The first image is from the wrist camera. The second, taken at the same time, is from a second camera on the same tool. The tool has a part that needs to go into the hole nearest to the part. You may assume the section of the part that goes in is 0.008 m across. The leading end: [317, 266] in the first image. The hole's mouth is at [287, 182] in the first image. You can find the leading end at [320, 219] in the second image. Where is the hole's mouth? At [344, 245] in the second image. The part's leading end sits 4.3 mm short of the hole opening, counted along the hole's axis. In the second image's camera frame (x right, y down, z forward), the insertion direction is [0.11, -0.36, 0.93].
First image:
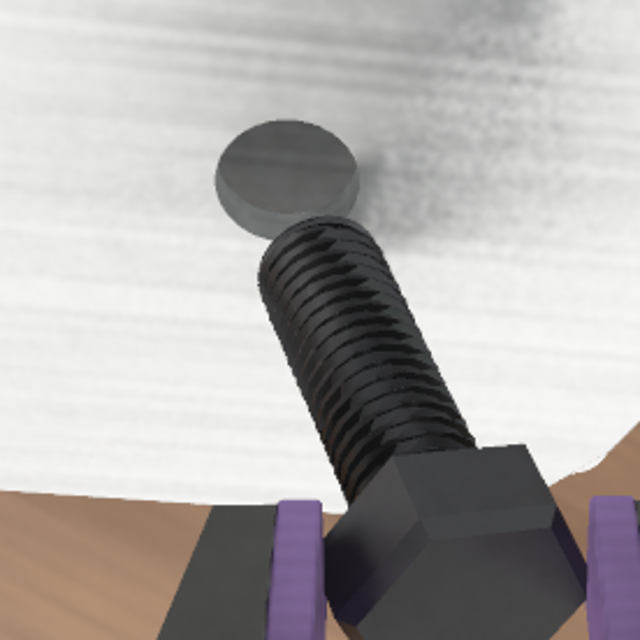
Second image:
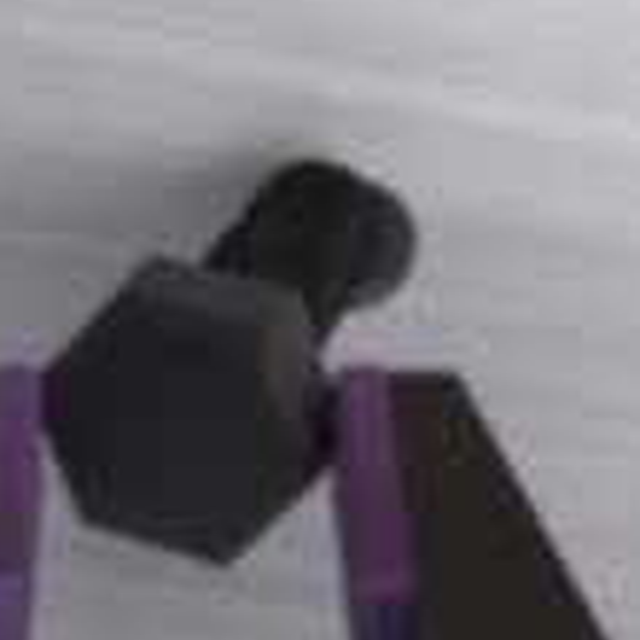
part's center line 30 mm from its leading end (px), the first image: [472, 608]
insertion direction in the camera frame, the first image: [-0.06, -0.68, 0.73]
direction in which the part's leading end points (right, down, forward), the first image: [-0.30, -0.66, 0.69]
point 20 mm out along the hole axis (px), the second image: [357, 388]
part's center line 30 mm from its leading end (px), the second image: [171, 436]
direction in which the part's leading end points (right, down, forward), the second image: [0.35, -0.33, 0.88]
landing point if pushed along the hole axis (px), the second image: [318, 193]
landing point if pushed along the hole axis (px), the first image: [316, 225]
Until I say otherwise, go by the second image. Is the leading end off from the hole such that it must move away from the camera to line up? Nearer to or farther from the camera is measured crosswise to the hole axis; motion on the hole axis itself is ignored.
yes
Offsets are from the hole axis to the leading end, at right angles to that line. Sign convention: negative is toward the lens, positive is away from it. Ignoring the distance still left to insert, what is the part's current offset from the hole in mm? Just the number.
-3.4
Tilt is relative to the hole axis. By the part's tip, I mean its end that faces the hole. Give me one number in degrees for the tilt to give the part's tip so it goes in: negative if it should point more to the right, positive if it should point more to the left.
+14.0°
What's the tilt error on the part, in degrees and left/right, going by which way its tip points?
14.0° right
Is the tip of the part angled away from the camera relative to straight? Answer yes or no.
yes
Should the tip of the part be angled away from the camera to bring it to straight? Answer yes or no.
no
